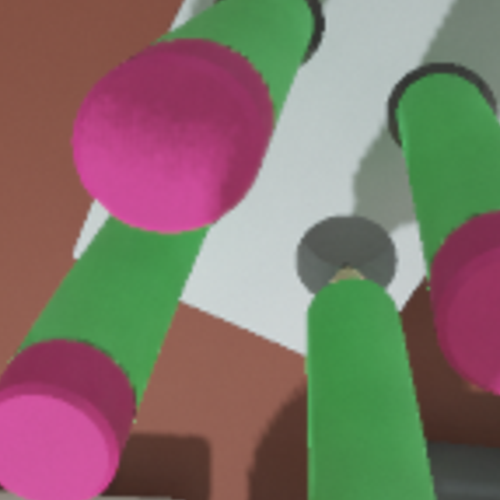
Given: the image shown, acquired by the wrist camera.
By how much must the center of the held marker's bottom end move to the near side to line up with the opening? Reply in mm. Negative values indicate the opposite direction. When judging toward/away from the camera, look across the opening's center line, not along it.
0.5
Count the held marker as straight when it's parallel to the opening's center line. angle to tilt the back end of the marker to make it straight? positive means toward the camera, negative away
+2°
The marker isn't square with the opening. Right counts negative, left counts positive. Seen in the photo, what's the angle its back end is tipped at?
-3°
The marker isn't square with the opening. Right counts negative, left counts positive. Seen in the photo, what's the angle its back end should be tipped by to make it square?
3°
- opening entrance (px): [346, 261]
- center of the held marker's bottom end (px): [346, 267]
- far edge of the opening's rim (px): [345, 306]
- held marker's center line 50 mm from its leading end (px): [360, 391]
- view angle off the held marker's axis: 26°
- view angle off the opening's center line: 23°
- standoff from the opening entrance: 2.1 mm
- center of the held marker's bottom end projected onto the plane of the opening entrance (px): [346, 263]
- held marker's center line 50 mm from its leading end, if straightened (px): [343, 381]
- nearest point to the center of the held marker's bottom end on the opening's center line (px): [346, 265]
